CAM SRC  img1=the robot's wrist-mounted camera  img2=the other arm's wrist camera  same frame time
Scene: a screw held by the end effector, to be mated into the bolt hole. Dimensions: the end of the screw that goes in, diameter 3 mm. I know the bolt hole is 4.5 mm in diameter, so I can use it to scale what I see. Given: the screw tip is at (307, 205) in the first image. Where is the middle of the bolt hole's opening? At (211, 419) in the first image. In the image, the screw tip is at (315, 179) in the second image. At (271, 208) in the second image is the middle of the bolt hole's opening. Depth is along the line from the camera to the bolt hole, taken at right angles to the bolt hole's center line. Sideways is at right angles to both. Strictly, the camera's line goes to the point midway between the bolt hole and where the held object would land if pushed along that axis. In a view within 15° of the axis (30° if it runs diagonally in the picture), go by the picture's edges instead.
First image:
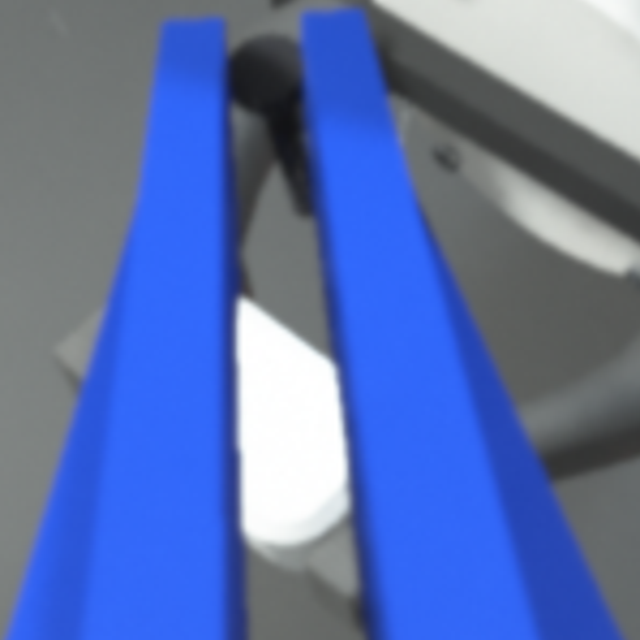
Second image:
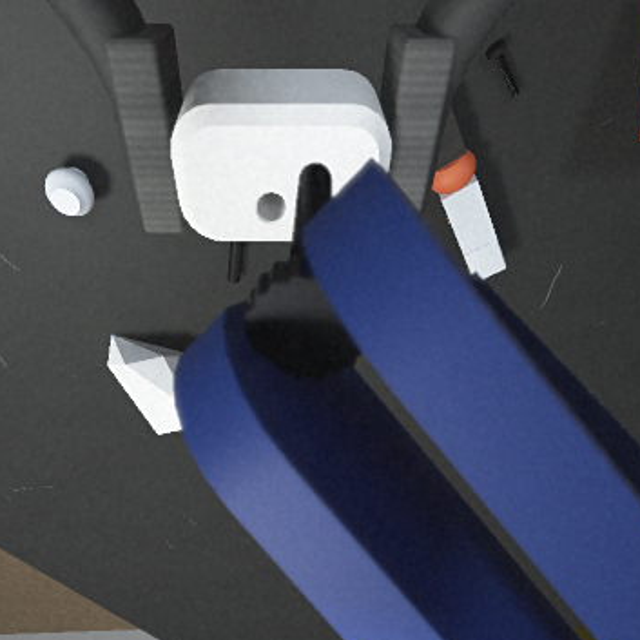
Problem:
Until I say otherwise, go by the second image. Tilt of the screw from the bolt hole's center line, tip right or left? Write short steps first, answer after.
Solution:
Tip at (315, 179)
20 mm back along its center line: (308, 318)
If it were straight, that would be at (329, 336)
The difference has a component of 22.2 px left
At about 16.86 px/mm, that's 22.2 / 16.86 = 1.3 mm
Its back end leans asin(1.3 / 20) = 4° that way, so its tip points right
So: Right
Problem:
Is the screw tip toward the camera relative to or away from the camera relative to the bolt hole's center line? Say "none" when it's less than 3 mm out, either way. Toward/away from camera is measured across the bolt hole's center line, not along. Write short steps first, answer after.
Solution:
The second image: tip at (315, 179), bolt hole at (271, 208)
The first image: tip at (307, 205), bolt hole at (211, 419)
Let g be the gap along the axis, d the offset away from the second image's camera, and s the offset to the right in the second image
s ≈ 4.9 mm
In the second image it looks -2.3 mm out along the axis: 0.46 g + 0.89 d - 0.06 s = -2.3
In the first image it looks 12.0 mm out along the axis: 0.39 g - 0.28 d - 0.88 s = 12.0
Solving: g = 29.3 mm, d = -17.4 mm
So: Toward
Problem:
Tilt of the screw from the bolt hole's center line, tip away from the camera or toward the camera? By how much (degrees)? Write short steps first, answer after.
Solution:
If it were straight, the screw would be seen about 25° from end-on
It's seen about 21° from end-on
Its back end leans 25 - 21 = 4° toward the camera, so its tip points away from the camera
So: Away, 4°
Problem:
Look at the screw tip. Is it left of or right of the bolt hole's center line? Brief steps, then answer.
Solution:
Tip at (315, 179), bolt hole at (271, 208)
Gap along the axis ≈ 29.5 mm
Pushed straight in, it lands at (304, 67)
Its miss has a component of 34.9 px right
Scale that way ≈ 7.17 px/mm
Offset = 34.9 / 7.17 = 4.9 mm
So: Right
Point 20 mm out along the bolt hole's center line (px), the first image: (167, 353)
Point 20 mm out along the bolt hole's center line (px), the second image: (269, 287)
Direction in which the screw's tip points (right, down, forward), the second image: [0.07, -0.76, 0.65]
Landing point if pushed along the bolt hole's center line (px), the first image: (349, 324)
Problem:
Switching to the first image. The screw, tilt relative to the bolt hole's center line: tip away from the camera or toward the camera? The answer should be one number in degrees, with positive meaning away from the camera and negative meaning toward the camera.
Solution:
-5
